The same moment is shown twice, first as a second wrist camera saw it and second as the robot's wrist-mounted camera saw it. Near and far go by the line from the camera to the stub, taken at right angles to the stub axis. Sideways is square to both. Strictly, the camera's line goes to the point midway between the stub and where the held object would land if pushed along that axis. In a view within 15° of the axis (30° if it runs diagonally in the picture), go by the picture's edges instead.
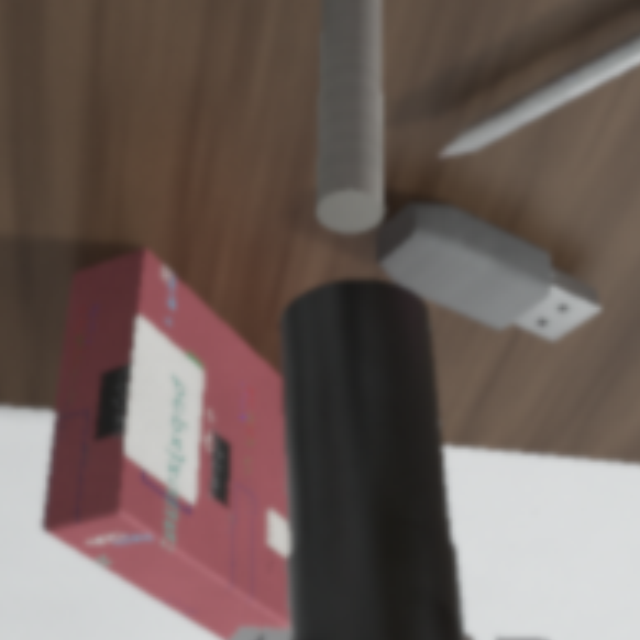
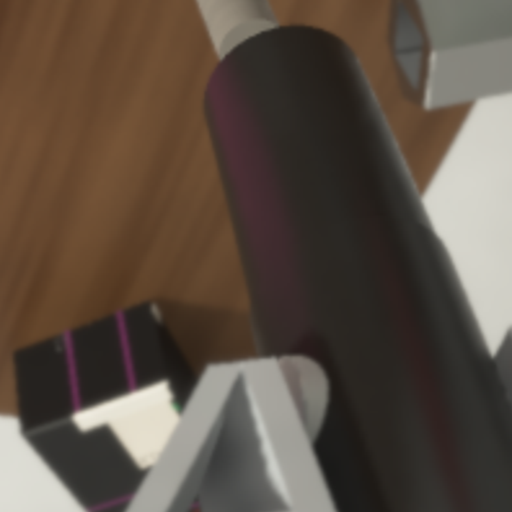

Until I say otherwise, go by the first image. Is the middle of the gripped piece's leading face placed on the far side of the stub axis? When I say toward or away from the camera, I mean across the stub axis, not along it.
Yes
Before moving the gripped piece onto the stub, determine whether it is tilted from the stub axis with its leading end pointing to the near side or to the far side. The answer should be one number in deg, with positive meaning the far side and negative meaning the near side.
-1.8
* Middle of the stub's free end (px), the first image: (349, 211)
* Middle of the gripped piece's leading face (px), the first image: (354, 318)
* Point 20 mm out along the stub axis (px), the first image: (349, 415)
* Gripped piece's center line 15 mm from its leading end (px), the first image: (366, 483)
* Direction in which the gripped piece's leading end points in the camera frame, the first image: [-0.07, -0.90, 0.42]
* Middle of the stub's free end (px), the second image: (252, 48)
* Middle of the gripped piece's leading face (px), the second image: (283, 94)
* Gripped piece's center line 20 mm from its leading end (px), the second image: (347, 282)
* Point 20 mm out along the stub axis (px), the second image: (320, 214)
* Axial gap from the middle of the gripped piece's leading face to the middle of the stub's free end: 9 mm
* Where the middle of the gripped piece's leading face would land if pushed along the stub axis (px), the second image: (252, 23)
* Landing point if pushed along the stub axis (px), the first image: (354, 229)
